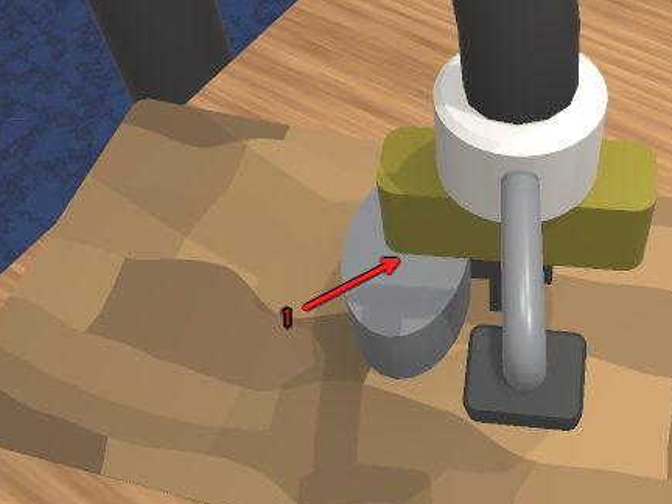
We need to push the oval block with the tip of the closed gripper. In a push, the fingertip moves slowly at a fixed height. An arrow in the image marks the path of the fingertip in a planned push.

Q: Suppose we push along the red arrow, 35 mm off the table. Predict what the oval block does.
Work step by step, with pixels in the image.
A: The push goes from (305, 307) to (396, 260).
In the image, it goes mostly right.
The center of mass is at (409, 270). Projected to the push's height, it's at (407, 256).
The push's line passes through the center of mass.
Pushing right, through the center of mass, slides it with almost no turn.
Answer: It slides along with almost no turn.
